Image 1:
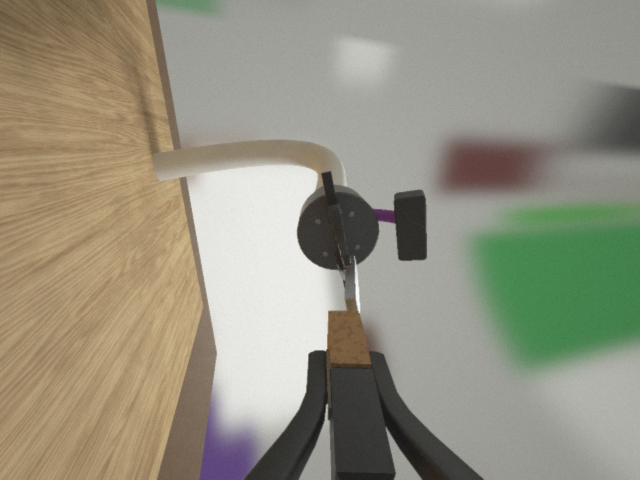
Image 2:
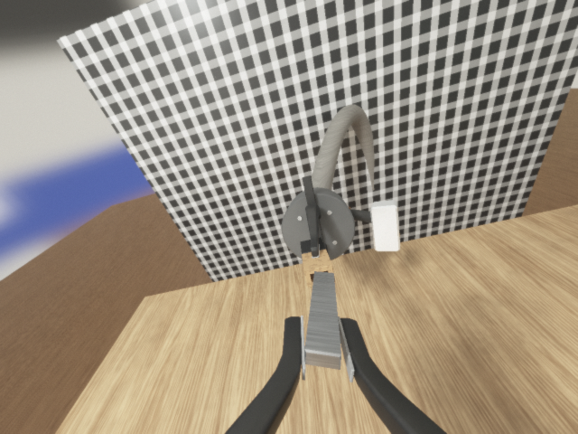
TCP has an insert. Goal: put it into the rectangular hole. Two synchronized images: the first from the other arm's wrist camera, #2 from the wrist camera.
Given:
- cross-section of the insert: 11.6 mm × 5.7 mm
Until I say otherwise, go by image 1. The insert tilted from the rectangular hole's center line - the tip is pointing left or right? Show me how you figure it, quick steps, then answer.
Tip at [352, 309]
50 mm back along its center line: [351, 269]
If it were straight, that would be at [343, 260]
The difference has a component of 7.5 px right
At about 1.5 px/mm, that's 7.5 / 1.5 = 5.0 mm
Its back end leans asin(5.0 / 50) = 6° that way, so its tip points left
Answer: Left

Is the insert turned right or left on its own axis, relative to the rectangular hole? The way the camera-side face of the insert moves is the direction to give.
Left

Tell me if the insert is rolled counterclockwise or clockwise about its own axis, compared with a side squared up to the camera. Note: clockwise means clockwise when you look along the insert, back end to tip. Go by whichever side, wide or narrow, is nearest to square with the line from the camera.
Clockwise

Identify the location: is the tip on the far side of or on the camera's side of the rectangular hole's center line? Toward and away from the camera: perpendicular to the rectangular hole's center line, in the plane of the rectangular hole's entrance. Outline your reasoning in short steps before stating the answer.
Image 1: tip at [352, 309], rectangular hole at [342, 327]
Image 2: tip at [323, 276], rectangular hole at [319, 276]
Let g be the gap along the axis, d the offset away from image 1's camera, and s the offset to the right in image 1
s ≈ 5.7 mm
In image 1 it looks 7.6 mm out along the axis: 0.69 g - 0.72 d + 0.03 s = 7.6
In image 2 it looks 2.5 mm across the axis (right is positive): -0.98 d + 0.22 s = 2.5
Solving: g = 9.4 mm, d = -1.3 mm
Answer: Camera's side

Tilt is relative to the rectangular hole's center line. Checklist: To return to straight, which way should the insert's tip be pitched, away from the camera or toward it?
The tip should be pitched 9° away from the camera.

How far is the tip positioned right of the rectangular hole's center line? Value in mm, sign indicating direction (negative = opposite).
5.7

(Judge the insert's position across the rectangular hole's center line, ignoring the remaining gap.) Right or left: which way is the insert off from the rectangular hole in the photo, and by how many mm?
Right, 5.7 mm
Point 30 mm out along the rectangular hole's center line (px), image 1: [337, 288]
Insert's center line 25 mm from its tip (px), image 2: [323, 297]
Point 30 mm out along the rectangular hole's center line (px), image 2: [327, 305]
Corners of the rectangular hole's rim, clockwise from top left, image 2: [309, 274], [328, 270], [329, 279], [311, 282]
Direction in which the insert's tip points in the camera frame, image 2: [0.18, -0.19, 0.96]
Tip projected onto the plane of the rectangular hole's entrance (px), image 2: [321, 268]
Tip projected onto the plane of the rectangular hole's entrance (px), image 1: [354, 323]

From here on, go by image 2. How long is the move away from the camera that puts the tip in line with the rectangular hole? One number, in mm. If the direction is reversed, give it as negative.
5.2

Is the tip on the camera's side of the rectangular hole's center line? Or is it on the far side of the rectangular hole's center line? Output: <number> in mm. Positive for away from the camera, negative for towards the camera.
-5.2
